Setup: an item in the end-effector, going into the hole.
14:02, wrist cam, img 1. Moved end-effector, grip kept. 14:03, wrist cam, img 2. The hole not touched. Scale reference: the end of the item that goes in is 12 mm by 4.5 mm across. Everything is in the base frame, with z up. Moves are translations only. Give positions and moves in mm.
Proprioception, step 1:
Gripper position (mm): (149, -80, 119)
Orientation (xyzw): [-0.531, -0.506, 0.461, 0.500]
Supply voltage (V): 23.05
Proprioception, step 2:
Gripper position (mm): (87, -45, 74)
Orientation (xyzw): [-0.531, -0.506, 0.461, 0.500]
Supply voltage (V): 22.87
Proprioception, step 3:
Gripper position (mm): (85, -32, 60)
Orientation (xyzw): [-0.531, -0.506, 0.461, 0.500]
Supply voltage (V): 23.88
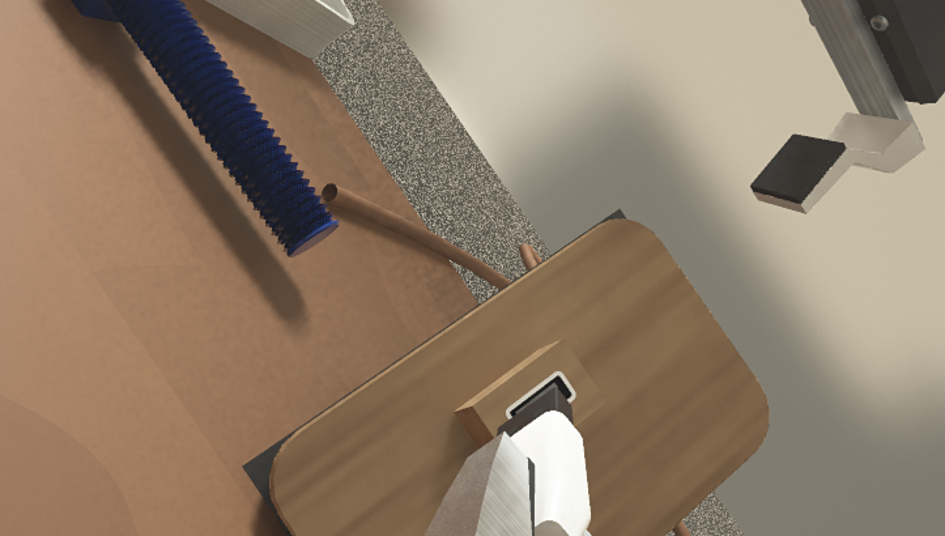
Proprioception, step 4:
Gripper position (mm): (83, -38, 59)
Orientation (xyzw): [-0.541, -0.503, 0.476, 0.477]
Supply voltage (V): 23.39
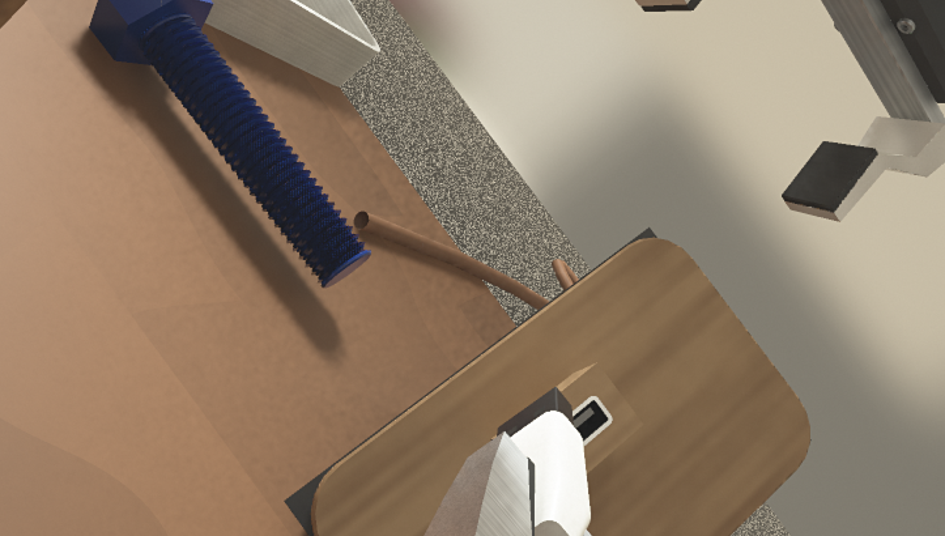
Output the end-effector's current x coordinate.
83 mm

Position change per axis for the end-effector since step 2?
(-4, 7, -15)

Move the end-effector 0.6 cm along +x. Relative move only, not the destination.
(6, 0, 0)
